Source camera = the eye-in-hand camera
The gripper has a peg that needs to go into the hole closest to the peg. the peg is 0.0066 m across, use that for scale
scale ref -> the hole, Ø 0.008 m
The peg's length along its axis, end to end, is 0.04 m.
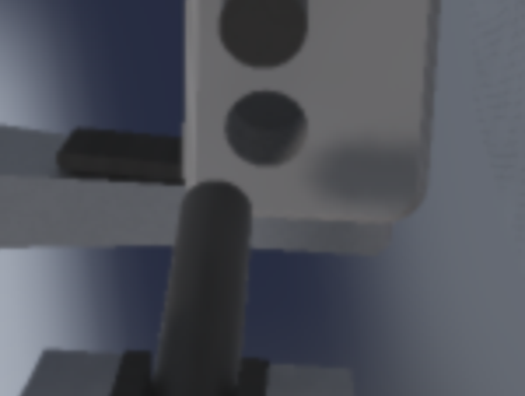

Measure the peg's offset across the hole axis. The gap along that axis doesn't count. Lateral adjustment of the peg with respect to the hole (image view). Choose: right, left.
Right

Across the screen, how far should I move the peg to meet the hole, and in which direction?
3.8 mm to the right

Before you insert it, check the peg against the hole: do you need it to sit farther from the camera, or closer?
Closer

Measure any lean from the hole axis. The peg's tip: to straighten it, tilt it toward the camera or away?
Away, by 3°.
